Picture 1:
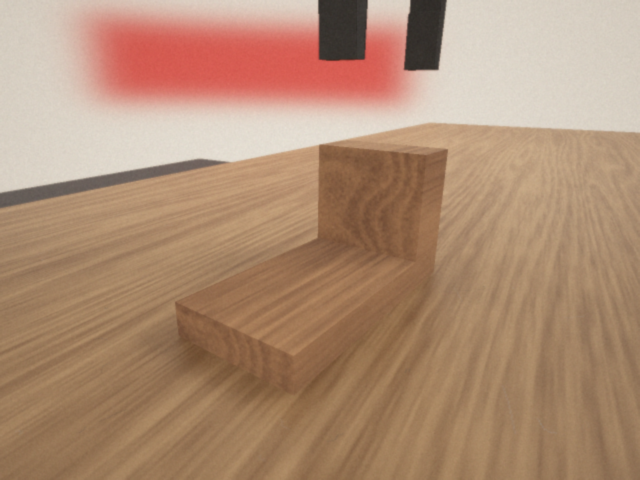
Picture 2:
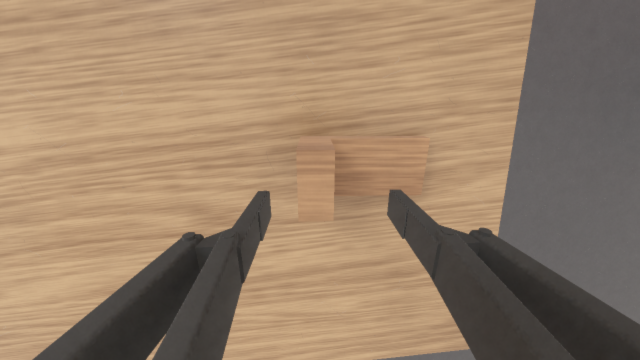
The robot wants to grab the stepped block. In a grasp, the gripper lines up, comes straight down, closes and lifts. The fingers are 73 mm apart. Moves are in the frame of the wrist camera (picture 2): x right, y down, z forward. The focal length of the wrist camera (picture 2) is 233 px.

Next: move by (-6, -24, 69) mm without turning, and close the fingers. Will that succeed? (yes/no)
yes
